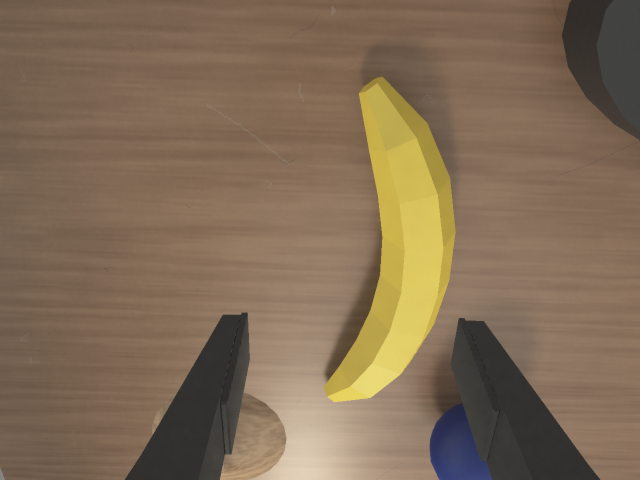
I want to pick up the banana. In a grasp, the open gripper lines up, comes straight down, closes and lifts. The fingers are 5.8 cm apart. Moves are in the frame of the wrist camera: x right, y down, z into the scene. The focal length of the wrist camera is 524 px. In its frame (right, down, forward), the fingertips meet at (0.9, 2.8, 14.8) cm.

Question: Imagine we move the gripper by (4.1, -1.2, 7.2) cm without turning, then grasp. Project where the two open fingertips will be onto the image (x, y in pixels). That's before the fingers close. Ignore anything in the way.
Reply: (368, 275) and (506, 278)

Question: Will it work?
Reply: Yes
